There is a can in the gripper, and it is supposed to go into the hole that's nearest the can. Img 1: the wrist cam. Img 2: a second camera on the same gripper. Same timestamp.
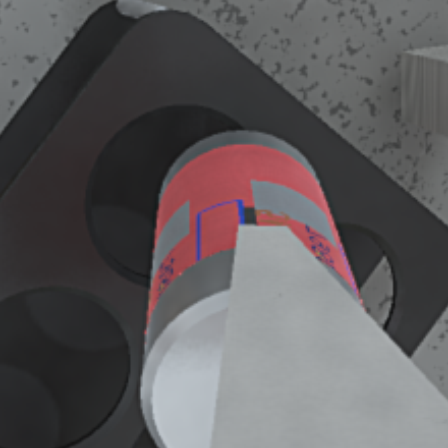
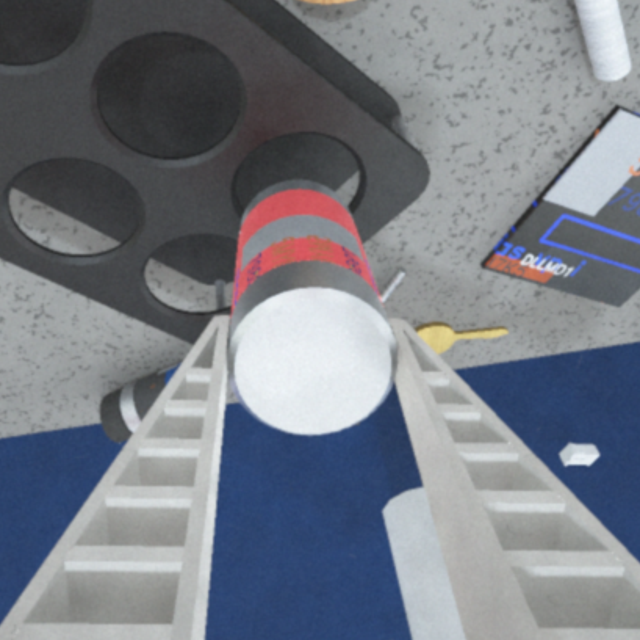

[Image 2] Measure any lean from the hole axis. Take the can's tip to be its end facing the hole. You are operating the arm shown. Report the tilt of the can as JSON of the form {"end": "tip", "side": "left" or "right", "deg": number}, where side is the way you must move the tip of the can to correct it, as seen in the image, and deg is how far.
{"end": "tip", "side": "left", "deg": 2}
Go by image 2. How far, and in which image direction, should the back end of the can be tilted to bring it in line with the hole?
2° to the right
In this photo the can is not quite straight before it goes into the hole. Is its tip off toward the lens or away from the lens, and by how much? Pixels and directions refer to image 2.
Away from the lens, 20°
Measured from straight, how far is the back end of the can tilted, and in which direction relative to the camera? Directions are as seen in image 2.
20°, toward the camera
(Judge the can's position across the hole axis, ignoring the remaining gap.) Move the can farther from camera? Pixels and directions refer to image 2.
No
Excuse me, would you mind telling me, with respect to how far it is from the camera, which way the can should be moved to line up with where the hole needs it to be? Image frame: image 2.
Nearer the camera
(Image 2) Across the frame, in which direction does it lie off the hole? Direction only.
left
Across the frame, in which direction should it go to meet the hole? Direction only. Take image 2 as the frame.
right
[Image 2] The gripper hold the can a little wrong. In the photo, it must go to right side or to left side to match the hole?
Right side
